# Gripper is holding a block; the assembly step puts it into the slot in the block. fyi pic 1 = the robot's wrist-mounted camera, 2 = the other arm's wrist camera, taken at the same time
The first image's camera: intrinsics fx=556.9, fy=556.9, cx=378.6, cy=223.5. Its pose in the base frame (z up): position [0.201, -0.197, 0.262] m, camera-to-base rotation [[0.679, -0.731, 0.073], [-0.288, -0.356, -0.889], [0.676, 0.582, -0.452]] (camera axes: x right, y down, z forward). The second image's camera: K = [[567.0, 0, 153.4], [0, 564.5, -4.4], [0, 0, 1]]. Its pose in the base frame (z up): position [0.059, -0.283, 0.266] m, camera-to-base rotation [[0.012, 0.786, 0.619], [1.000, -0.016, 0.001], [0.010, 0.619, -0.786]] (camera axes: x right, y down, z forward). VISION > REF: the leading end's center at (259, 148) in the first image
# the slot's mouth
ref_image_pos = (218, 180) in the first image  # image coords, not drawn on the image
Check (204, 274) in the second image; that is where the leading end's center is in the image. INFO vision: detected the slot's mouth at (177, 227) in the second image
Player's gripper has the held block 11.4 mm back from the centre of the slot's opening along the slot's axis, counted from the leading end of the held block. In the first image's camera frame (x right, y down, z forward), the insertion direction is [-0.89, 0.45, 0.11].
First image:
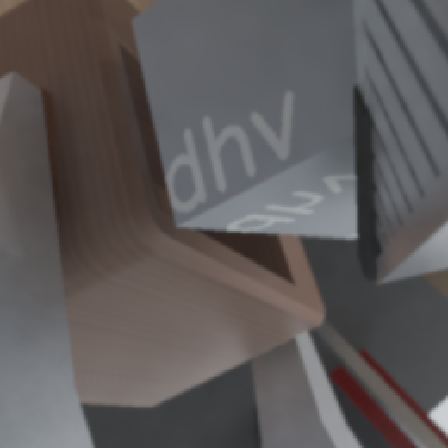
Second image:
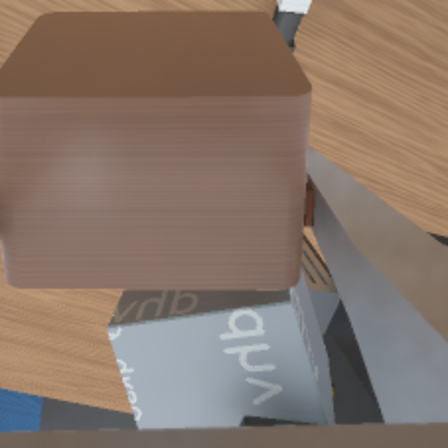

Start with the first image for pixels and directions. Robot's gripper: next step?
Swing the block's back end 19.8 degrees farther from the camera, pivoting on its leading end. Roll it 10.1 degrees clockwise, as seen from its back end. Shift the block 0.15 cm down in the image and 0.71 cm farther from the camera. Then guide it straight in.
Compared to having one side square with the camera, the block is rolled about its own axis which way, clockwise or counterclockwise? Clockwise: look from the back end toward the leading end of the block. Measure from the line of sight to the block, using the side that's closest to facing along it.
clockwise
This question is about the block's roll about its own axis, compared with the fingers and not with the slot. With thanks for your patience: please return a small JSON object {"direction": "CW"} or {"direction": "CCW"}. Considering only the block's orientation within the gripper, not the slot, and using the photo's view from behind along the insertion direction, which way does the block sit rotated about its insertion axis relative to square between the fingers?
{"direction": "CCW"}
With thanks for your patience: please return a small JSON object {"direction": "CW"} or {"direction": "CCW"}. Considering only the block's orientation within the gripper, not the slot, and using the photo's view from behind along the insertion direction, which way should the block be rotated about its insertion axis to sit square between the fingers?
{"direction": "CW"}
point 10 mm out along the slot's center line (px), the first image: (265, 155)
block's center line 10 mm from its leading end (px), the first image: (304, 123)
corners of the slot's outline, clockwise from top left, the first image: (118, 42), (253, 163), (295, 286), (158, 208)
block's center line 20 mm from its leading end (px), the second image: (226, 346)
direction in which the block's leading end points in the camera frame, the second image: [-0.29, -0.96, -0.05]
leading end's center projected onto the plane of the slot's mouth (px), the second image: (204, 235)
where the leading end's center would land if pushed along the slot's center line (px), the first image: (202, 178)
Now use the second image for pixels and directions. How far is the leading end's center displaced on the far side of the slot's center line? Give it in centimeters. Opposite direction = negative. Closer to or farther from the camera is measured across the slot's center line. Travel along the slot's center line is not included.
-0.28
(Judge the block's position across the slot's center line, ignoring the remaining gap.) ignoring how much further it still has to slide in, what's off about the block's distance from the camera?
it's too close
